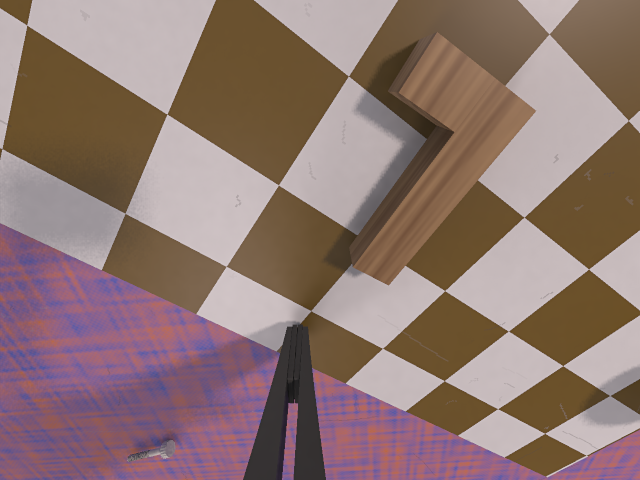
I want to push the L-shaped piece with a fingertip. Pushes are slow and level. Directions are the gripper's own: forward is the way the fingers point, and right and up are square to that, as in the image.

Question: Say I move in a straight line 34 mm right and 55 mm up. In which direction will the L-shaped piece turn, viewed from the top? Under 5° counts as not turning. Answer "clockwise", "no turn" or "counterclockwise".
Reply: no turn
